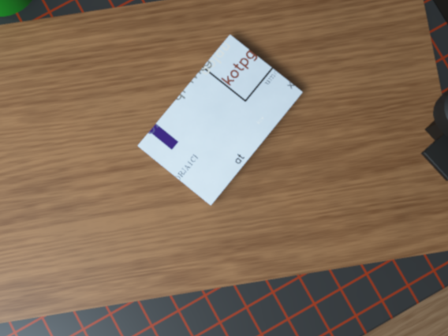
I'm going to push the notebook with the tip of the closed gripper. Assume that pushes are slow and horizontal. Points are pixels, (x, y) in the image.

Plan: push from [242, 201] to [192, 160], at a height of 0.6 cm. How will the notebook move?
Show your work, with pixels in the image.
In the image, it goes mostly left.
The center of mass is at [220, 119].
The push's line passes below the center of mass.
Pushing left, below the center of mass, turns it clockwise.
Answer: It slides, and turns clockwise by about 25° (seen from above).
